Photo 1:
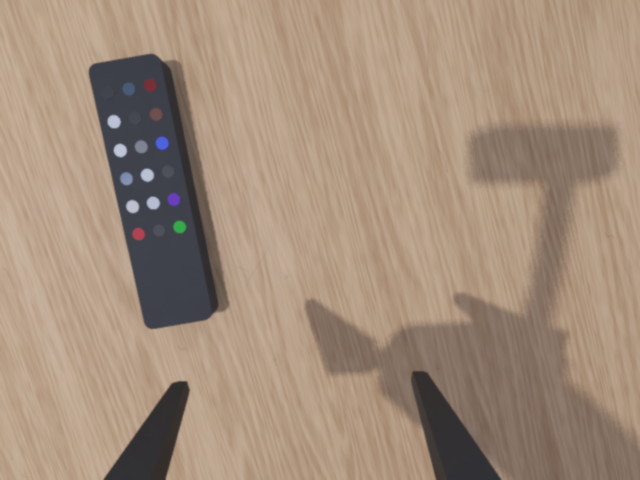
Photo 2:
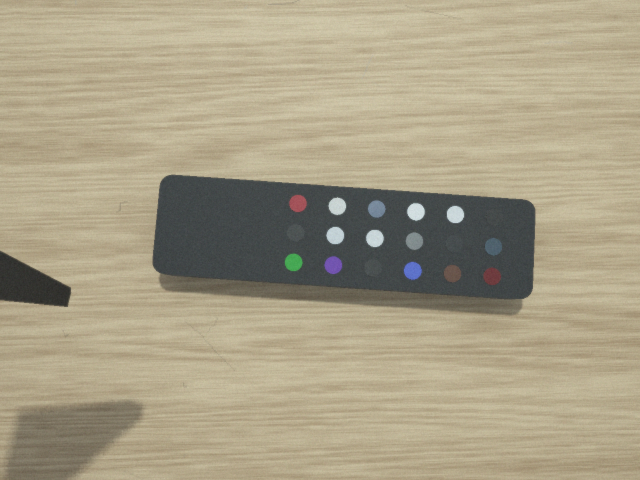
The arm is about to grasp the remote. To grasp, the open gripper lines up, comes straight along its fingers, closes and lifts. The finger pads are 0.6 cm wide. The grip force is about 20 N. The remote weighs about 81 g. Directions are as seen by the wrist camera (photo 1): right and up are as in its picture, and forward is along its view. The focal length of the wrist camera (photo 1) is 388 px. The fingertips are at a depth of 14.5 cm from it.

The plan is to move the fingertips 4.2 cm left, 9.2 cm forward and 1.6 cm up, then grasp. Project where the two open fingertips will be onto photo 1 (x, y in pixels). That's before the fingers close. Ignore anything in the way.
[171, 303] and [307, 297]

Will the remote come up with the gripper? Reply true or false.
false
